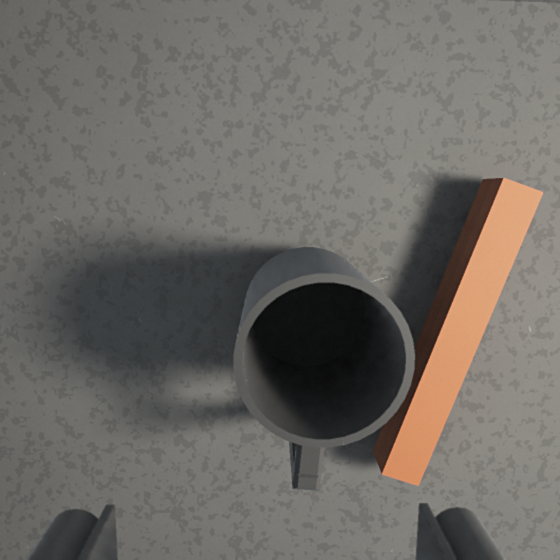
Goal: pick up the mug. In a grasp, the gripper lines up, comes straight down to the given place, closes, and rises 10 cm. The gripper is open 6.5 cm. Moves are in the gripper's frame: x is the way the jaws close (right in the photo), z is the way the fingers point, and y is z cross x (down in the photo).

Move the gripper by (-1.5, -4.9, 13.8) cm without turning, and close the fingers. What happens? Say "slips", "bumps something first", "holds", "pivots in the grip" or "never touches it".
bumps something first

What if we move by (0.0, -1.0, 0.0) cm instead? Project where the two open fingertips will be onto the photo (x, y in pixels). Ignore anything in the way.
(115, 498) and (418, 497)

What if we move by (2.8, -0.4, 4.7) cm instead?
(253, 427) and (464, 426)

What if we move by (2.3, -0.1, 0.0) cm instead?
(225, 535) and (522, 533)
